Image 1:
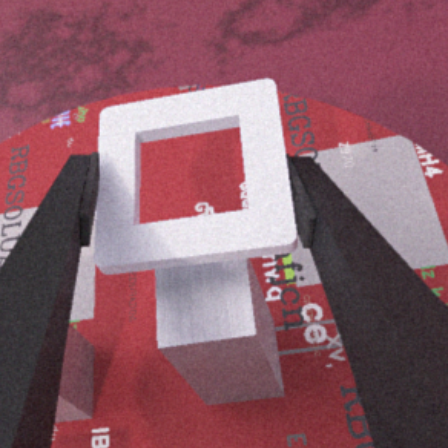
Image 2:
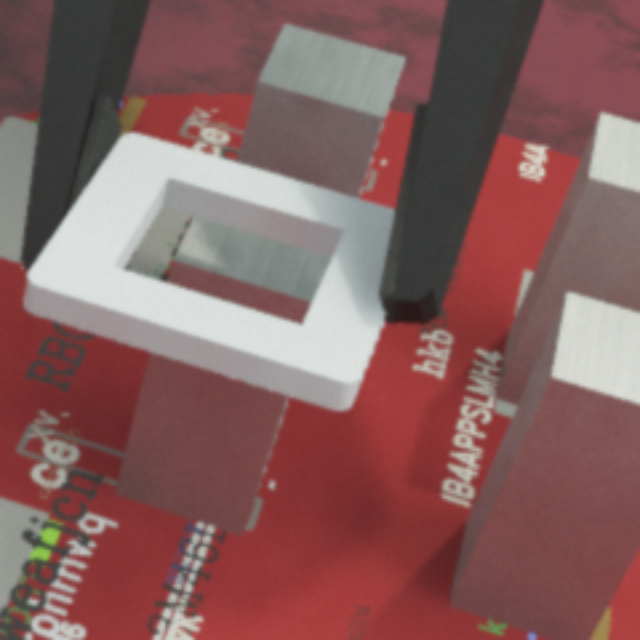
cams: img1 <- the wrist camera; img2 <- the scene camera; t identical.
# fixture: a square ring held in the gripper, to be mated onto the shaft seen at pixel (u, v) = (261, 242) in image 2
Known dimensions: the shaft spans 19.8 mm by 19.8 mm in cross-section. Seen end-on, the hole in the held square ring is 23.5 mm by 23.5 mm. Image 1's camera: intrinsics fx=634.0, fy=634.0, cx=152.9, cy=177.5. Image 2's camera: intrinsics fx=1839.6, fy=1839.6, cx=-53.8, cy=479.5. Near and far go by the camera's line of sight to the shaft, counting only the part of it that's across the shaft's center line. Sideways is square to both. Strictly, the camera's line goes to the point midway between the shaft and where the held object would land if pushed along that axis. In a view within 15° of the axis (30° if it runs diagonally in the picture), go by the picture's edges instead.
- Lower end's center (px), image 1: [192, 178]
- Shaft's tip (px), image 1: [202, 295]
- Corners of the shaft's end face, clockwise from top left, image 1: [154, 260], [244, 244], [255, 334], [157, 348]
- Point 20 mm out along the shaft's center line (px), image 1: [176, 251]
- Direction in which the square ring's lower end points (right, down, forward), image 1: [0.26, 0.51, 0.82]
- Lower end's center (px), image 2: [224, 277]
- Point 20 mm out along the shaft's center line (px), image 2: [297, 116]
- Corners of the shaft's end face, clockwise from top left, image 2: [209, 184], [345, 225], [317, 304], [173, 259]
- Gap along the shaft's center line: 9.0 mm
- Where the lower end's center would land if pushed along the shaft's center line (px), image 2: [209, 333]
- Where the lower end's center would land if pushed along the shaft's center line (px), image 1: [202, 200]

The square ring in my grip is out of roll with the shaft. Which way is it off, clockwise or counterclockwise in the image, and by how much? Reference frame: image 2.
Clockwise, by 2°.

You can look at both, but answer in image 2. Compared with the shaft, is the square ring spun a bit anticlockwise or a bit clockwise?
clockwise

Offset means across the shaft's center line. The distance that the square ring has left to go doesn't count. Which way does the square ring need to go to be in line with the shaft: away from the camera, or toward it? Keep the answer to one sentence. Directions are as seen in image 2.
It needs to go away from the camera.

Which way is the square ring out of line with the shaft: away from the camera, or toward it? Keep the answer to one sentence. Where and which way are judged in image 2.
It is out of line toward the camera.

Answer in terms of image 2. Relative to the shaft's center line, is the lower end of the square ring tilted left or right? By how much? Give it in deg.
Right, 1 degree

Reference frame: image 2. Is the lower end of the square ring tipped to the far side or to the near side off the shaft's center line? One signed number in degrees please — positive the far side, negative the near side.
-3

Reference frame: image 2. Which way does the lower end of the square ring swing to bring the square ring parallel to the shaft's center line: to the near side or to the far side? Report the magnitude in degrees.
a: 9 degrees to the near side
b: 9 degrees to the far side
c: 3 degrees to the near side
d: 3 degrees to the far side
d

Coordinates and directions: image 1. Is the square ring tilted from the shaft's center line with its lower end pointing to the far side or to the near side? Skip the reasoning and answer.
Far side

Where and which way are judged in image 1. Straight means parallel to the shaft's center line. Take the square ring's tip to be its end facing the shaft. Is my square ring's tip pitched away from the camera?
Yes.
